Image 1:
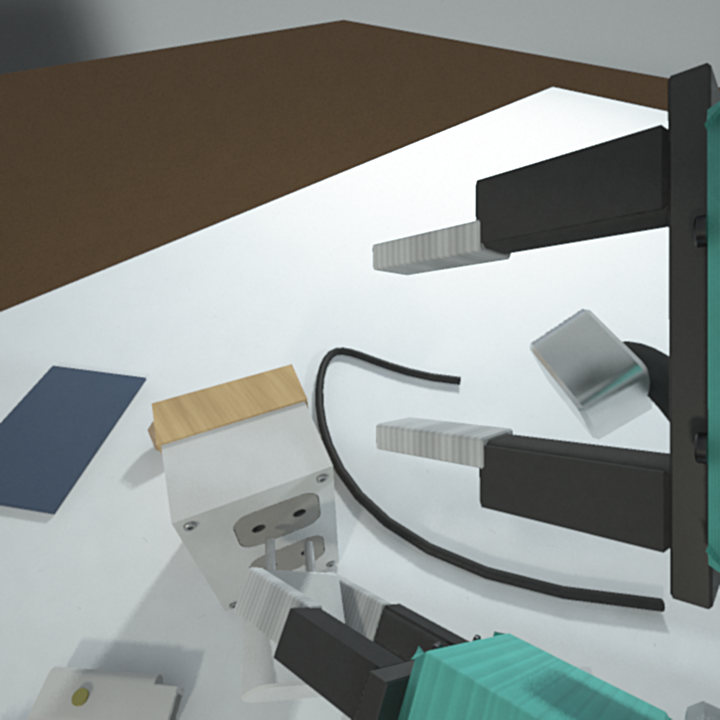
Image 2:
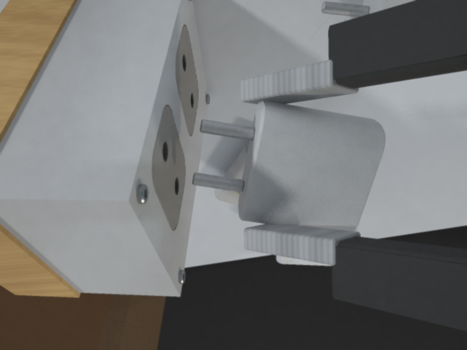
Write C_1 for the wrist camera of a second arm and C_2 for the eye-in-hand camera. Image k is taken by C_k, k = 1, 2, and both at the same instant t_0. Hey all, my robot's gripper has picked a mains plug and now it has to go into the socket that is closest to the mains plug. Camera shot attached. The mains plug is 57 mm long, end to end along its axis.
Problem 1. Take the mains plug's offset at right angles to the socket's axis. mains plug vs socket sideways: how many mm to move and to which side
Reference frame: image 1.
1.6 mm, left
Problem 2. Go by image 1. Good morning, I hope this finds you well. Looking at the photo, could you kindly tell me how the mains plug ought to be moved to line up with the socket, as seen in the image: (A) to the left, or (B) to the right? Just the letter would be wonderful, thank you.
A
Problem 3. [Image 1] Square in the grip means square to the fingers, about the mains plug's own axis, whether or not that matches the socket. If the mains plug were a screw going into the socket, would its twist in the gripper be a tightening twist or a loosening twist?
It would be a loosening twist of 22 degrees.
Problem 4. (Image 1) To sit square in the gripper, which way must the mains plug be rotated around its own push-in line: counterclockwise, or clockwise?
It must be rotated clockwise, by 22 degrees.
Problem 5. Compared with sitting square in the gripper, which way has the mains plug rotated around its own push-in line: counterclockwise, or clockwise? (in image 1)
It has rotated counterclockwise, by 22 degrees.
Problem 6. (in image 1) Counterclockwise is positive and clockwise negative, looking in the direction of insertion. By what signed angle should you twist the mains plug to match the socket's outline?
+31°
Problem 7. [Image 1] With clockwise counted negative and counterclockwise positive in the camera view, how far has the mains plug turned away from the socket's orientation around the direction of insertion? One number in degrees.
-31°
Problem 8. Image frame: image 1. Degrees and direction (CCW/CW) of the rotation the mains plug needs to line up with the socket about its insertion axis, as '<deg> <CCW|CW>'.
31 CCW
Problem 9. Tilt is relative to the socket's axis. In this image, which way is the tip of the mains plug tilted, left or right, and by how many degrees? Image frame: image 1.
Right, 13 degrees
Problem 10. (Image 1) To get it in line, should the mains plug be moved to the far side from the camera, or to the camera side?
To the camera side, 6.0 mm.
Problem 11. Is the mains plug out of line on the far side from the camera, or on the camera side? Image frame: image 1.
On the far side from the camera, 6.0 mm.
